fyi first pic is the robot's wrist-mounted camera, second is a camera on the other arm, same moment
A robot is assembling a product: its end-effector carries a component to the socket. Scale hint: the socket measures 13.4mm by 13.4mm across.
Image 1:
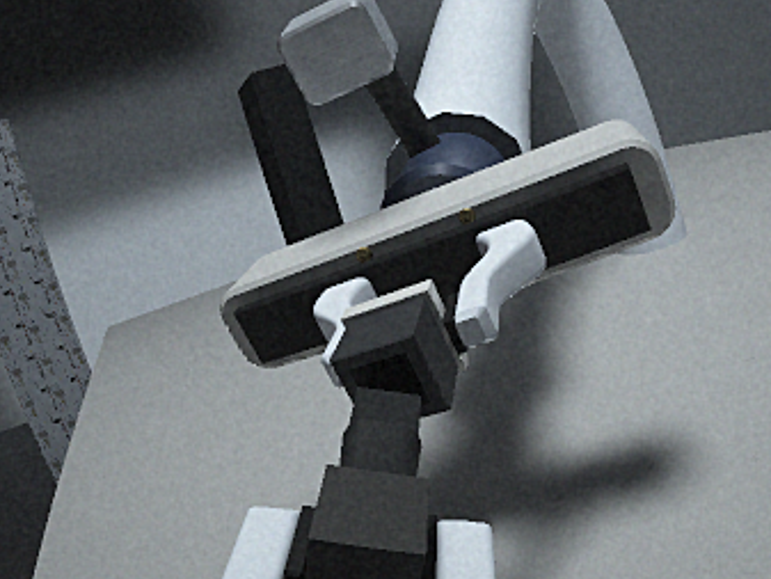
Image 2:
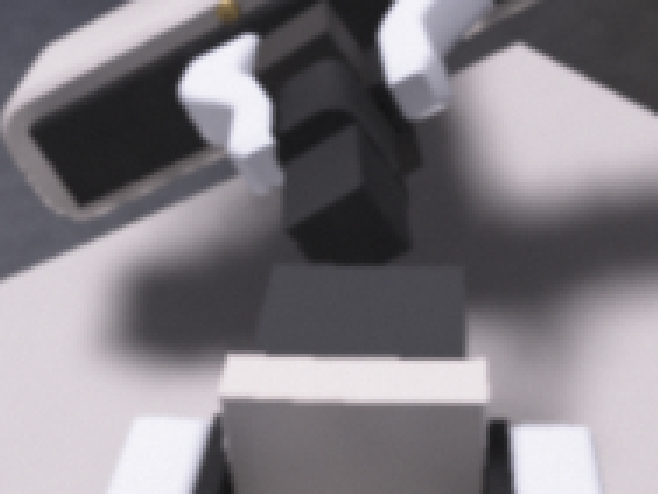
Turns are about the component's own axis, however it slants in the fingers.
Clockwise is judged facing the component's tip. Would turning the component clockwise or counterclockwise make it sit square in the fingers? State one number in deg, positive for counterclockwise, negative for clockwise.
-6
